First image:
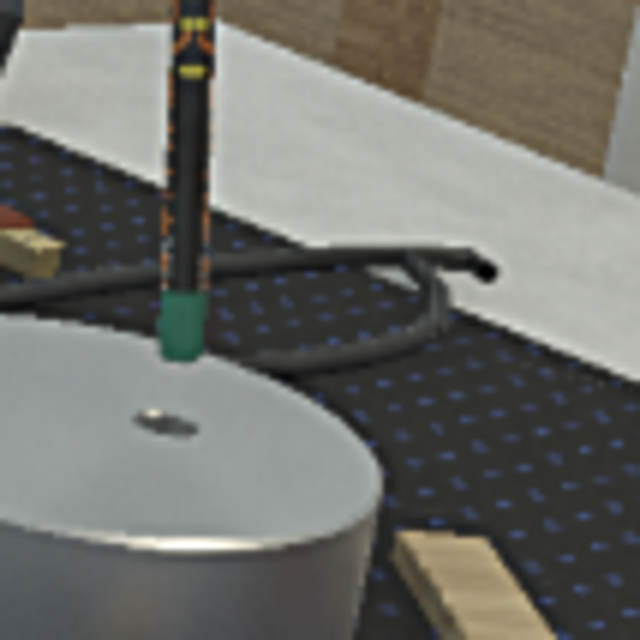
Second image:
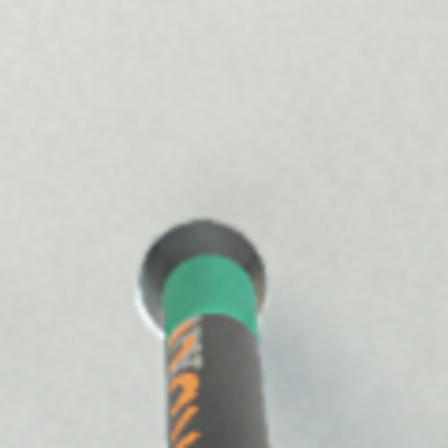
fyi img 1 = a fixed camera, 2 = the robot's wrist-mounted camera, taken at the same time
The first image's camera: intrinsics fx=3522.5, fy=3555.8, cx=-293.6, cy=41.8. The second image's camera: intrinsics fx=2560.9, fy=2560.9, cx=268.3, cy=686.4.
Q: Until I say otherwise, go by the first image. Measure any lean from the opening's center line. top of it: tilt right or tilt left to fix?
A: right
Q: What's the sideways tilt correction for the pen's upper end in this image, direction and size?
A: Right, 8°
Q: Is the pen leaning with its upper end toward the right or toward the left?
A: Its upper end is leaning toward the left.
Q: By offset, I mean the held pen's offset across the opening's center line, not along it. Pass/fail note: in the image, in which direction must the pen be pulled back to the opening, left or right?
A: Left
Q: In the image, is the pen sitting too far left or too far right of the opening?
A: Right
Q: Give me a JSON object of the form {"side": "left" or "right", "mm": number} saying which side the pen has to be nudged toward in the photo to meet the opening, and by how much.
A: {"side": "left", "mm": 1}
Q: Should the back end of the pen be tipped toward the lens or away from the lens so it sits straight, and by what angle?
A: Toward the lens, 7°
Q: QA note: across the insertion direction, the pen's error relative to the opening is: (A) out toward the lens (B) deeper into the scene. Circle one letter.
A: A
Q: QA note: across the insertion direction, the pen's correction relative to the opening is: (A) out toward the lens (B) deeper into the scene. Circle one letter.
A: B
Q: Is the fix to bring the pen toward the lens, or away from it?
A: Away from the lens, 2 mm.
